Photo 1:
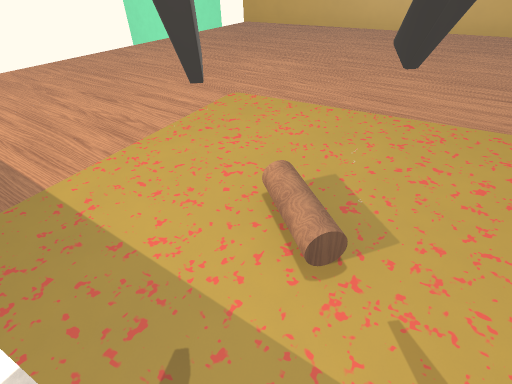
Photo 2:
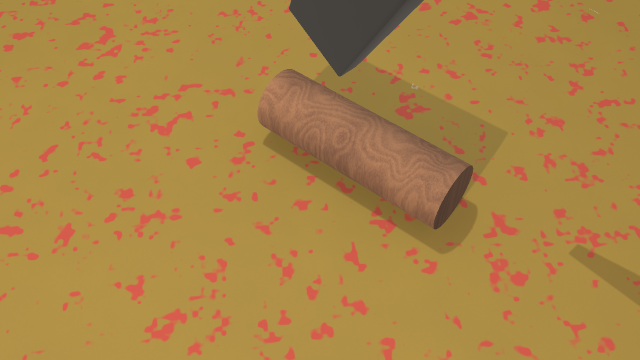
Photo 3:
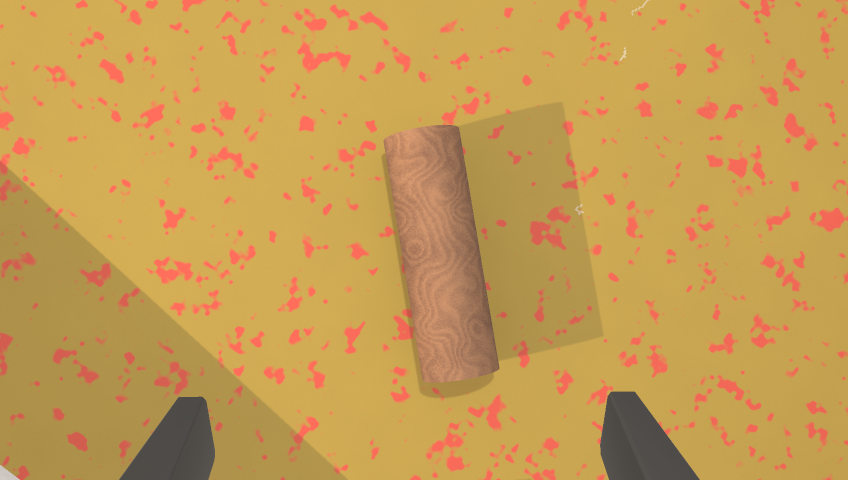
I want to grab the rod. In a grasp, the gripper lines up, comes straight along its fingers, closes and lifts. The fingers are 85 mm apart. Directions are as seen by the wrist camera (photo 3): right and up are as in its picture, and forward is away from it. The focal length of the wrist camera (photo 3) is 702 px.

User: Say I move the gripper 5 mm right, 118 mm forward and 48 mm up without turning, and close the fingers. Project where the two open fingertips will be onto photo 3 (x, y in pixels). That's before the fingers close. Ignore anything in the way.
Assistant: (317, 219) and (538, 218)

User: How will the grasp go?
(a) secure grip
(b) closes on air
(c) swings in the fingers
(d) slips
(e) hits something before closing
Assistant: a
